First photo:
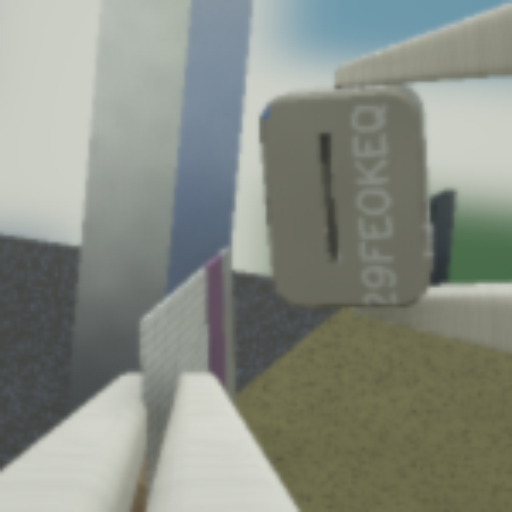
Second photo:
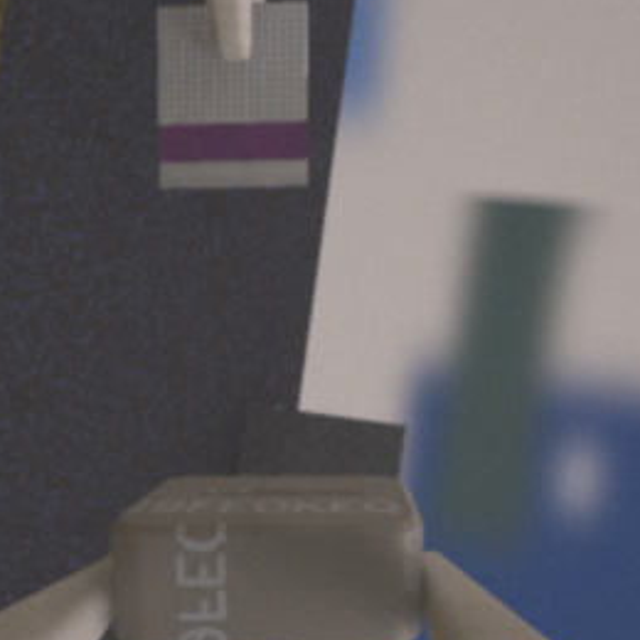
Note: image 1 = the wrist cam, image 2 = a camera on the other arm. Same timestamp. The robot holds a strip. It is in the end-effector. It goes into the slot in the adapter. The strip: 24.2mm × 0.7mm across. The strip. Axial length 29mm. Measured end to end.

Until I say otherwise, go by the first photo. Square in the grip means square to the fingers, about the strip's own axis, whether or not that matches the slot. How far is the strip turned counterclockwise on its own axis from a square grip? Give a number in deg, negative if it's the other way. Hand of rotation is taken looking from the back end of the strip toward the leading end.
1
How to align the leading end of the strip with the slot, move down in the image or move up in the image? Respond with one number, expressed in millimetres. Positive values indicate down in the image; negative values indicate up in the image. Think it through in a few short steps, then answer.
Leading end at (231, 333), slot at (328, 199)
Gap along the axis ≈ 48.7 mm
Pushed straight in, it lands at (299, 242)
Its miss has a component of 43.8 px down in the image
Scale that way ≈ 5.09 px/mm
Offset = 43.8 / 5.09 = 8.6 mm
Final answer: -8.6
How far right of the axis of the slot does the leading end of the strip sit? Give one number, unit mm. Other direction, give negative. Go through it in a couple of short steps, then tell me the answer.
Leading end at (231, 333), slot at (328, 199)
Gap along the axis ≈ 48.7 mm
Pushed straight in, it lands at (299, 242)
Its miss has a component of 29.6 px left
Scale that way ≈ 5.14 px/mm
Offset = 29.6 / 5.14 = 5.8 mm
Final answer: -5.8
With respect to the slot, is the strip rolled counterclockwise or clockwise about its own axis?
Clockwise
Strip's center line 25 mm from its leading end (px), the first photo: (160, 418)
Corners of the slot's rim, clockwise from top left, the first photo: (319, 134), (328, 134), (338, 264), (329, 264)
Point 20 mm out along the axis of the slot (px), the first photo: (310, 224)
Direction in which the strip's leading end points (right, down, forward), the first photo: [0.26, -0.13, 0.96]
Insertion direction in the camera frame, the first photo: [0.22, -0.13, 0.97]
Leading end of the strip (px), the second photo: (233, 186)
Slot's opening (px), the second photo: (281, 492)
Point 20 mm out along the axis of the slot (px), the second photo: (280, 365)
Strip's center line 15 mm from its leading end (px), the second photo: (232, 92)
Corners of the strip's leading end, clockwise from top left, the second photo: (161, 187), (305, 184), (305, 186), (163, 189)
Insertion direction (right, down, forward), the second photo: [0.00, 1.00, 0.08]
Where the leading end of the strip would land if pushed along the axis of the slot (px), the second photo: (237, 482)
